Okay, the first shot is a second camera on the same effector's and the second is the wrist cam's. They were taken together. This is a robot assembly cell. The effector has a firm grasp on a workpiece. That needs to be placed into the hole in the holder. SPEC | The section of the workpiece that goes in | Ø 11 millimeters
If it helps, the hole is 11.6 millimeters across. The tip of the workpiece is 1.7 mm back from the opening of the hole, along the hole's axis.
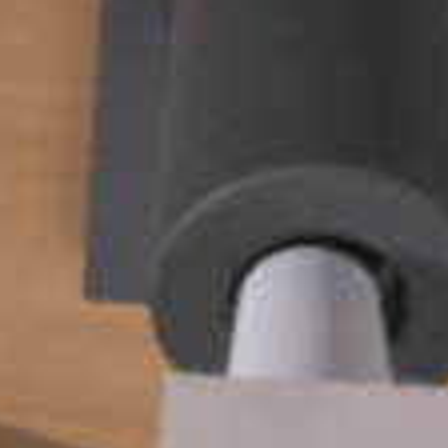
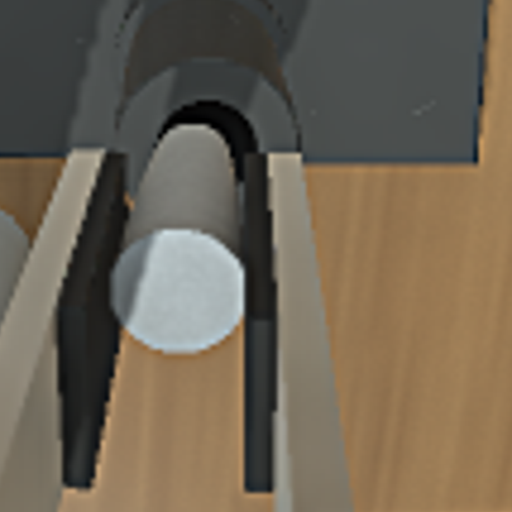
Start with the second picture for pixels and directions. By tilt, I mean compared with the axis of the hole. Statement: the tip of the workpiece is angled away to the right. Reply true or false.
true
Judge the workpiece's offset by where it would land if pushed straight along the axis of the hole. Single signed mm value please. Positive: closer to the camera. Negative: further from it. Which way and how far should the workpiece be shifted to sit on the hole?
0.6
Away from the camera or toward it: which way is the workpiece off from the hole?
away
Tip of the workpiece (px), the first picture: [309, 305]
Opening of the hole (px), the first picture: [318, 307]
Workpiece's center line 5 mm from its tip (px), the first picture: [309, 360]
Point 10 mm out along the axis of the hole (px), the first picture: [319, 426]
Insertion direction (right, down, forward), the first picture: [0.00, -0.42, 0.91]
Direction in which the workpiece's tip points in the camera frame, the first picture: [0.00, -0.39, 0.92]
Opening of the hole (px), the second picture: [207, 149]
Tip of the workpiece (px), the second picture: [192, 159]
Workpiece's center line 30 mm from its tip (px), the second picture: [181, 263]
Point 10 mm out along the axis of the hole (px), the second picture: [209, 177]
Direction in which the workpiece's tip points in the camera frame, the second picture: [0.01, -0.16, 0.99]
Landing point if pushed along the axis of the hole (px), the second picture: [192, 154]
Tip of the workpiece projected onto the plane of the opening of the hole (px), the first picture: [309, 285]
